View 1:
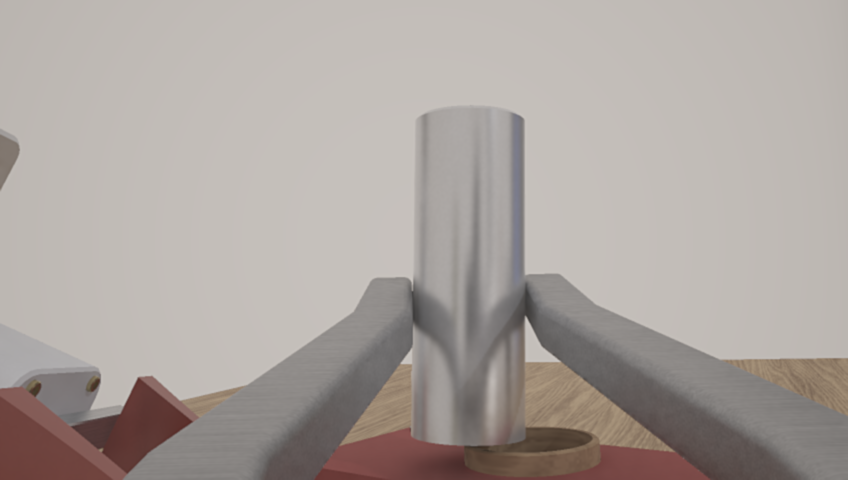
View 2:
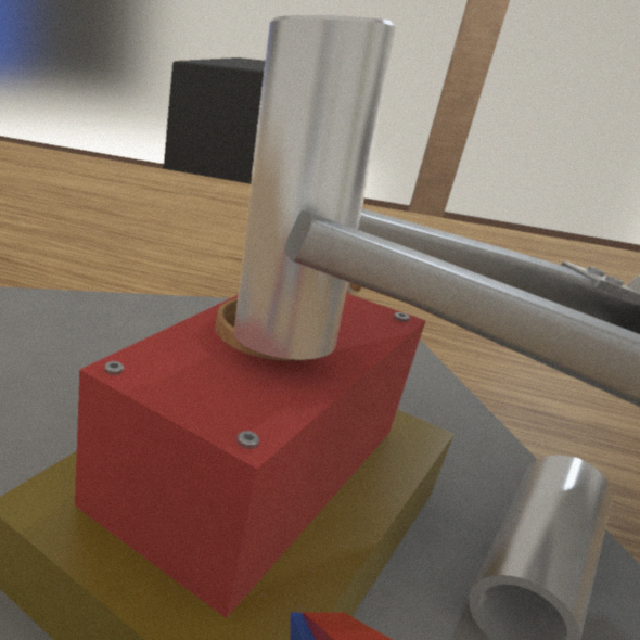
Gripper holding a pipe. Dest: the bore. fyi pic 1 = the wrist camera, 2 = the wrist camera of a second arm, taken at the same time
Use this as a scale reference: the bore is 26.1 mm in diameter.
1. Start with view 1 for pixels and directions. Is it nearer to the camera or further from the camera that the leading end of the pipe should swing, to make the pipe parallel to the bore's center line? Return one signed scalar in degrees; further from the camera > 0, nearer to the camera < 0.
2.1

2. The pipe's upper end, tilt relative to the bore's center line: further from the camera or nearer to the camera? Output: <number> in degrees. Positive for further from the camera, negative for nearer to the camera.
2.1

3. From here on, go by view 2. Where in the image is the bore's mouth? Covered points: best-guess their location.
[271, 318]

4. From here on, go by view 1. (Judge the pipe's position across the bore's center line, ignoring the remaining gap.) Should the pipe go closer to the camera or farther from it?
Farther

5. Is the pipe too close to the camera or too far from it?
Too close

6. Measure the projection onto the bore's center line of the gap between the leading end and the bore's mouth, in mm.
2 mm

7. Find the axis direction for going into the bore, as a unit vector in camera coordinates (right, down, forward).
[0.05, 1.00, -0.06]

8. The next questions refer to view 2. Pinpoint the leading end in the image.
[284, 337]

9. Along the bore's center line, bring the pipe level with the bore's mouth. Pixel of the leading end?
[283, 342]

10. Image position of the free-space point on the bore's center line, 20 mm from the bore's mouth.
[285, 246]

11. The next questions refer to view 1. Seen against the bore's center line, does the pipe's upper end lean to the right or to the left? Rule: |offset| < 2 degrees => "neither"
Right

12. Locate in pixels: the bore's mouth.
[530, 439]

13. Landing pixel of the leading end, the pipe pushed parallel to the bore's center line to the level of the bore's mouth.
[468, 442]

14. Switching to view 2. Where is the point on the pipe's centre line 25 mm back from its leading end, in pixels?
[299, 236]

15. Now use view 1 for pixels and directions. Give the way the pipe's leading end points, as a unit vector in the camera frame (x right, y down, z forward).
[-0.01, 1.00, -0.09]

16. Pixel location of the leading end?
[468, 435]

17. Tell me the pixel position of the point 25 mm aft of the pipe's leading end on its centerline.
[468, 317]
